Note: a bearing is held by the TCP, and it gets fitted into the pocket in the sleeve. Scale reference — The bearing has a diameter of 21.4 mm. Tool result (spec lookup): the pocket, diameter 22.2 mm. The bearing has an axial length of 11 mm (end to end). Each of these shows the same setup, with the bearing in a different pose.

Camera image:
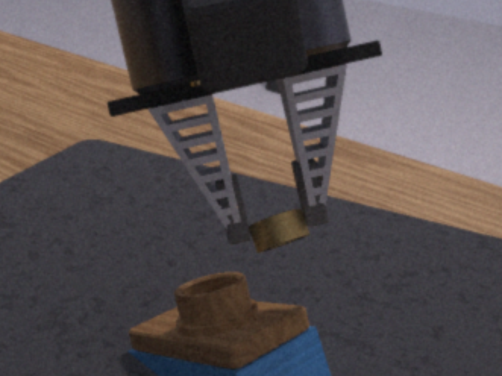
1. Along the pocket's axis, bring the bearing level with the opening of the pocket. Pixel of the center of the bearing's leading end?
[288, 266]

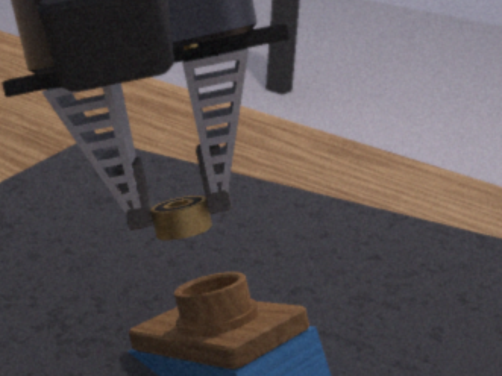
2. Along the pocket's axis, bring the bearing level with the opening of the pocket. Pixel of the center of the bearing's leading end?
[198, 289]

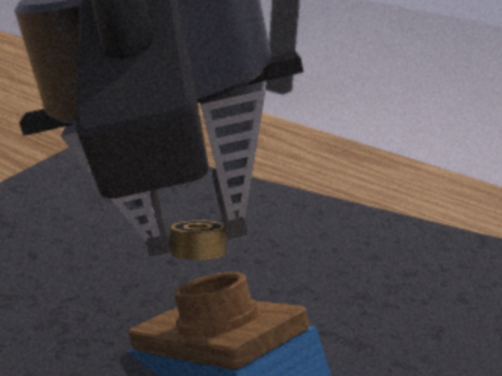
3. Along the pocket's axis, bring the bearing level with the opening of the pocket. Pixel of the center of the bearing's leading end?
[205, 281]

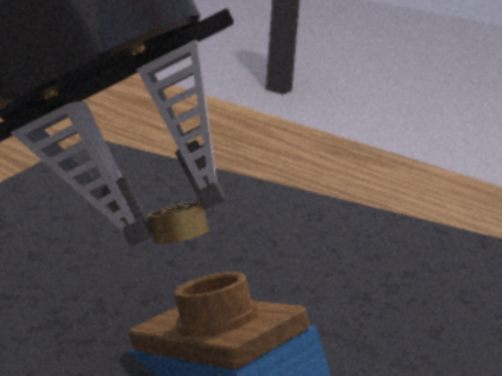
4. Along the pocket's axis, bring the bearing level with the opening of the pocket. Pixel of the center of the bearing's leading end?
[194, 289]

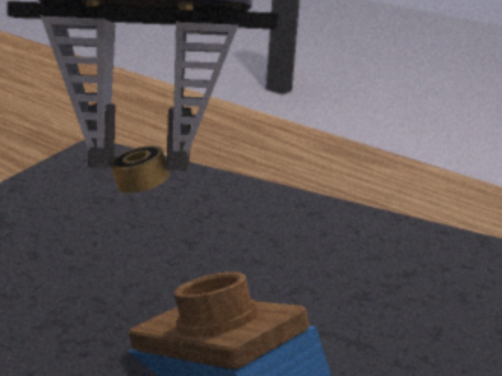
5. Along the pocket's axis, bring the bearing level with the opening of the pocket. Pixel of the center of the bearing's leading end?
[168, 283]

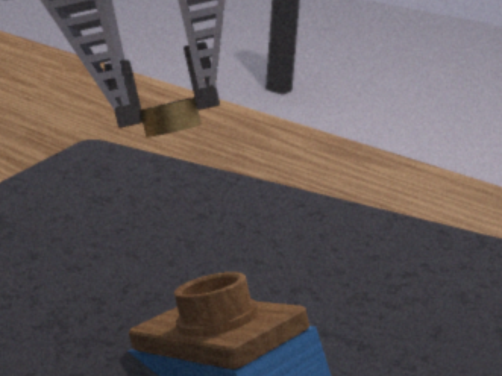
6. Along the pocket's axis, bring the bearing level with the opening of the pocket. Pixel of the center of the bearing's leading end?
[209, 283]

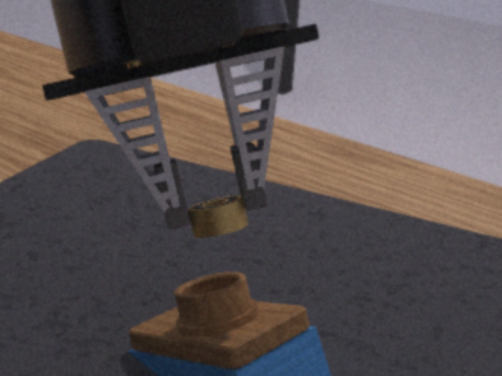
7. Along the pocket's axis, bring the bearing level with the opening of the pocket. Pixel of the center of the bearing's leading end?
[232, 278]
